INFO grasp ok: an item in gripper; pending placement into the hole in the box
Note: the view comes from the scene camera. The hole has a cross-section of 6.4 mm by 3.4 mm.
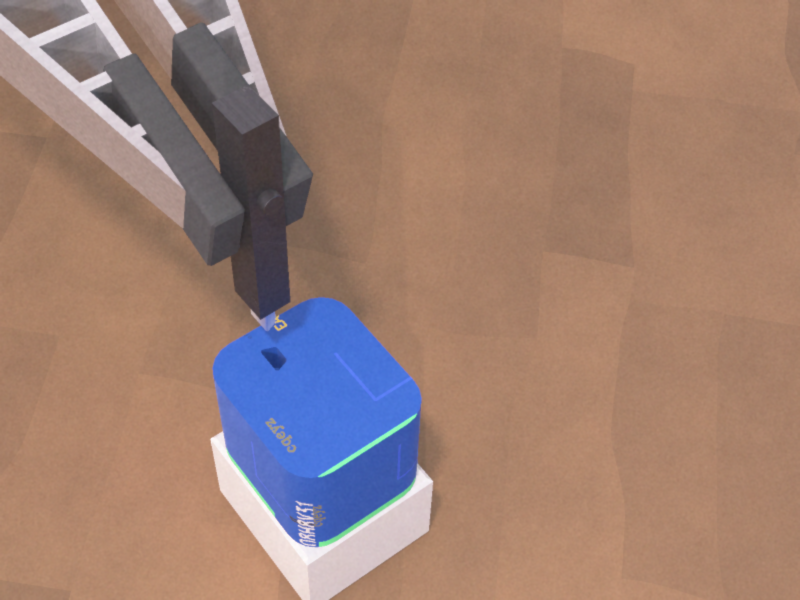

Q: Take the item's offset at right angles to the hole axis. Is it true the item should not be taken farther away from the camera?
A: Yes
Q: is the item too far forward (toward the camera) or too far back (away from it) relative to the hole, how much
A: too far back, 3 mm
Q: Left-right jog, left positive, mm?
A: -1 mm
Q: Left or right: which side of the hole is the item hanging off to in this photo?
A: left
